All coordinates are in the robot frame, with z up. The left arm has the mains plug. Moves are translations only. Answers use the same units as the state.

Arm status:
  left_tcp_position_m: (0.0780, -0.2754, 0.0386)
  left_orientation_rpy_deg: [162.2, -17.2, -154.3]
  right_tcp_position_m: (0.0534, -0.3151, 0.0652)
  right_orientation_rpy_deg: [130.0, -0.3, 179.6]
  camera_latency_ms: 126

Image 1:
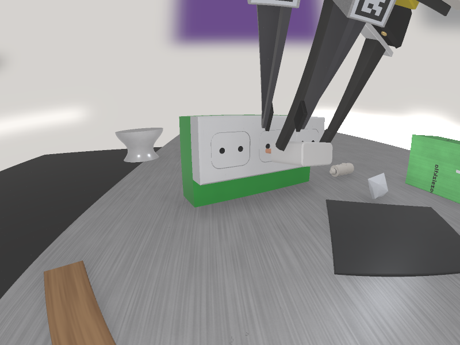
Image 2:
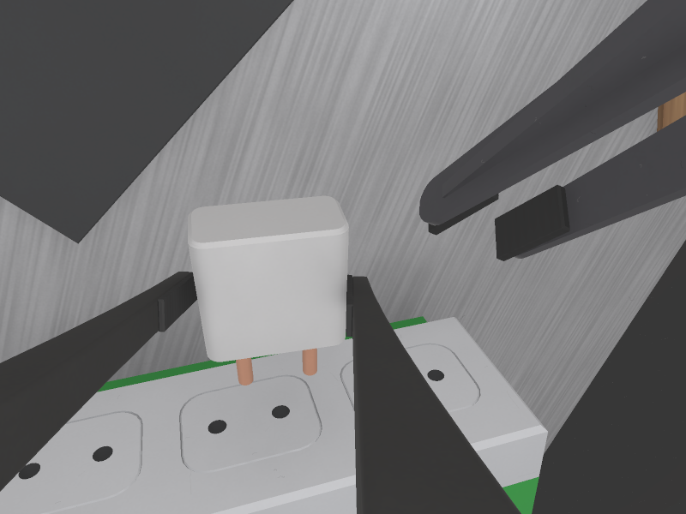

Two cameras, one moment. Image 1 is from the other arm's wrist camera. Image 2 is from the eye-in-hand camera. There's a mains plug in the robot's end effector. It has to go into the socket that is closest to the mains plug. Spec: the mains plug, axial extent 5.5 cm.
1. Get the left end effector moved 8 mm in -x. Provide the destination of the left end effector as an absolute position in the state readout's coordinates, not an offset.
(0.0700, -0.2754, 0.0386)
